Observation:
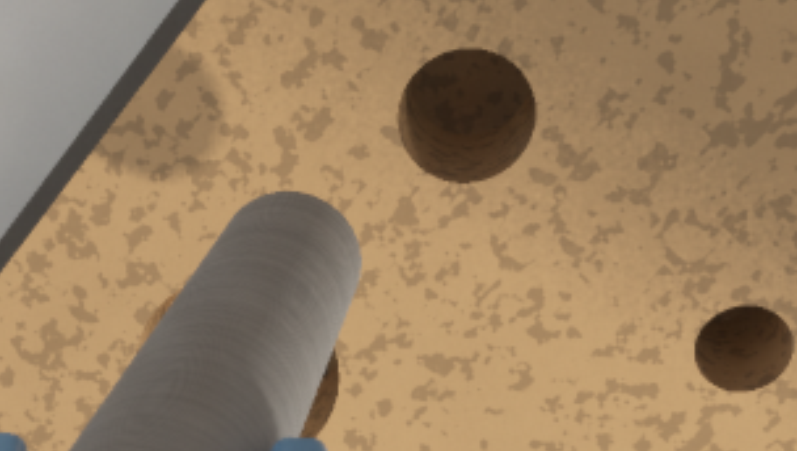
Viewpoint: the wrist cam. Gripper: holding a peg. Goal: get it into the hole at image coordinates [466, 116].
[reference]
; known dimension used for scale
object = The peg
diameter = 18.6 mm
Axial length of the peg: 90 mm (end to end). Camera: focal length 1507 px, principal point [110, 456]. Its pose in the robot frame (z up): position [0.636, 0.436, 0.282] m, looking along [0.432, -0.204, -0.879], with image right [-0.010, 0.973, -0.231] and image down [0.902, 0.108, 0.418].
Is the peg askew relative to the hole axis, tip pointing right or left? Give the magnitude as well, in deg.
2° right

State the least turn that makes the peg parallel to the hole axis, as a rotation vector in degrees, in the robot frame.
[-2, 0, 0]

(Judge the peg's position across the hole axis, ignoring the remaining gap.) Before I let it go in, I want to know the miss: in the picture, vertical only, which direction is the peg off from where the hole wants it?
Down

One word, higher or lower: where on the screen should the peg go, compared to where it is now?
higher

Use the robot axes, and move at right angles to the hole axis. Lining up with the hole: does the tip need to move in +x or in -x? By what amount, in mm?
14 mm -x

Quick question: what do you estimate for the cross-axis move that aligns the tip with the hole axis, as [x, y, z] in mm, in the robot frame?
[-13.7, 20.2, 0.0]

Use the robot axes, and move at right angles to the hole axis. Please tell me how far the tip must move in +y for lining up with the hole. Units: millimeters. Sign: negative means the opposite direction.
20

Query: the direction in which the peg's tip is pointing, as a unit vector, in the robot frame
[0.00, 0.04, -1.00]
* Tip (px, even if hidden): [291, 256]
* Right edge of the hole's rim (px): [535, 120]
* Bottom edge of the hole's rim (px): [459, 183]
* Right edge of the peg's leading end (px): [347, 261]
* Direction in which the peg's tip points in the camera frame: [0.26, -0.41, 0.87]
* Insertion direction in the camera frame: [0.23, -0.42, 0.88]

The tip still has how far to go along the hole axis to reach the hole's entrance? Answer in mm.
Hard to tell from nearly end-on: roughly 21 to 44 mm. A look from the side would help.
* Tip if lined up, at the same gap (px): [461, 163]
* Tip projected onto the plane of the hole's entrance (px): [314, 202]
